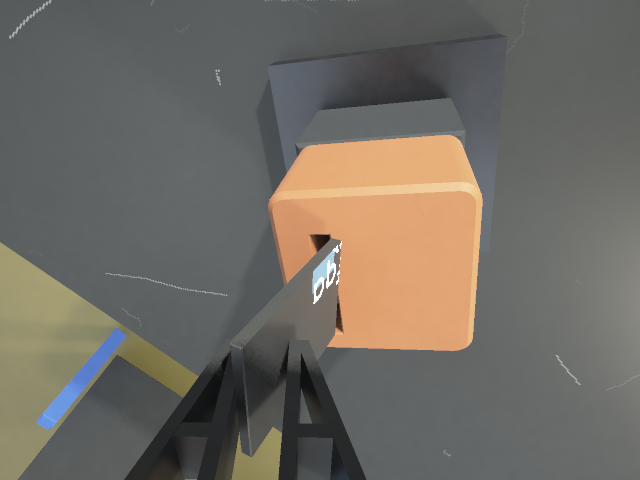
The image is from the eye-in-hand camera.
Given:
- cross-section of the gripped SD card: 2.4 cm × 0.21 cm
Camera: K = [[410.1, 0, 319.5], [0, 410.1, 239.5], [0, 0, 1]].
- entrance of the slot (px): [327, 287]
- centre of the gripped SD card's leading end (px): [333, 289]
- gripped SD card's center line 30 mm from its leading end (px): [249, 396]
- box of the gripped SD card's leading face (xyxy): [326, 237, 341, 334]
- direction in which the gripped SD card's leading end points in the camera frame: [0.45, -0.44, 0.78]
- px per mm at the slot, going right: 4.7
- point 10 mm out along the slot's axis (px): [319, 319]
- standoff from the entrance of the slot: 2 mm
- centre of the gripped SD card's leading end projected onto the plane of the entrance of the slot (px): [335, 283]
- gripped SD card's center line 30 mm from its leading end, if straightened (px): [304, 415]

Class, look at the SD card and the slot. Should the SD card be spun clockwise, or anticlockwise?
anticlockwise

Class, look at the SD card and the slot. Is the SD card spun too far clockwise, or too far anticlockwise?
clockwise

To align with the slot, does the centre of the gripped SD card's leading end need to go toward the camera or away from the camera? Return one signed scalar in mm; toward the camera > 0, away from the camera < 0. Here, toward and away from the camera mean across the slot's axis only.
-2

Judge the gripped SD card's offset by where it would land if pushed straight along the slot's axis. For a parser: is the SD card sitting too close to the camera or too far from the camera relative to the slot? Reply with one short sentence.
It is too close to the camera.

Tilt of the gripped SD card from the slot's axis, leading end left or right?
right
